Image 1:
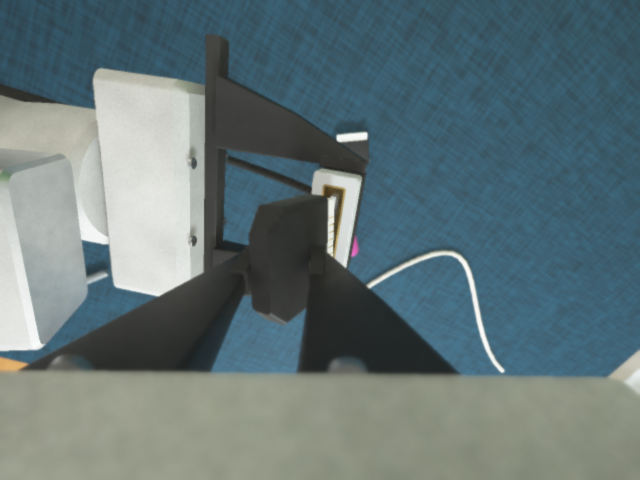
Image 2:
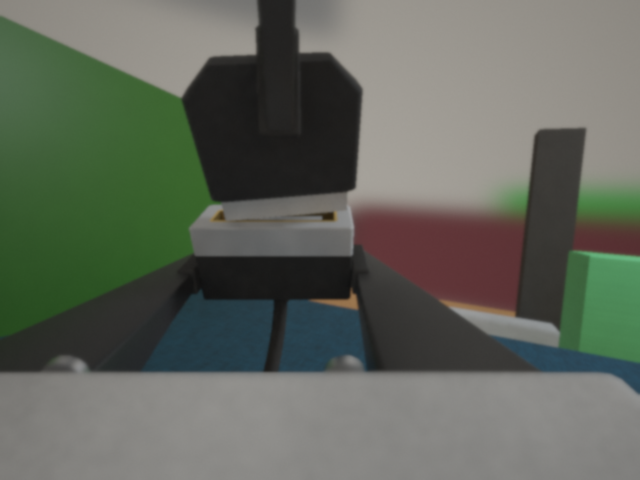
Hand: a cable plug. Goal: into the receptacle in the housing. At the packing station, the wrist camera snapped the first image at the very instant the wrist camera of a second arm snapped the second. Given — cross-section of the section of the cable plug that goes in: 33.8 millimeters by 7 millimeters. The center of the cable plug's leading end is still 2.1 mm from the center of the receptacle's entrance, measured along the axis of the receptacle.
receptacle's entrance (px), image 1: [328, 230]
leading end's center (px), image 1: [325, 240]
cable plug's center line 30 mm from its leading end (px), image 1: [279, 263]
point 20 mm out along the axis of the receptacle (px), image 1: [314, 247]
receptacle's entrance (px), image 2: [275, 215]
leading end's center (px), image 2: [287, 208]
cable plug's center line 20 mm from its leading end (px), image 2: [280, 144]
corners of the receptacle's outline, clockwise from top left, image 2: [220, 210], [334, 210], [334, 220], [212, 220]
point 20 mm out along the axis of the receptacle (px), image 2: [270, 145]
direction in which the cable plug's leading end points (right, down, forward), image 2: [0.00, 0.75, 0.66]
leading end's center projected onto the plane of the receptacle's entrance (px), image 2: [287, 215]
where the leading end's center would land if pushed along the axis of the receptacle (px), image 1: [326, 238]
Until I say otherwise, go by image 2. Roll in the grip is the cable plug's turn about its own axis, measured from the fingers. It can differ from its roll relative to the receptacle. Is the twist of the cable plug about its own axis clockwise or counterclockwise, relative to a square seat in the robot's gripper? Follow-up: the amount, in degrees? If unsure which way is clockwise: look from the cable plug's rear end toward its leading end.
clockwise, 1°
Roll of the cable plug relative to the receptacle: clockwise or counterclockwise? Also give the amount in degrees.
counterclockwise, 8°
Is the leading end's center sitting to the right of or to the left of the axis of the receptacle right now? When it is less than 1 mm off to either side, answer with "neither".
right
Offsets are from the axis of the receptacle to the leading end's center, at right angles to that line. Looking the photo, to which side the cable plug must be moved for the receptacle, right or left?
Left
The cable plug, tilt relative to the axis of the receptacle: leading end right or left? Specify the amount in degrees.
right, 3°
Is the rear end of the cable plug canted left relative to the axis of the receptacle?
yes
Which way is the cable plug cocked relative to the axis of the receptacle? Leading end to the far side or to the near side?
far side
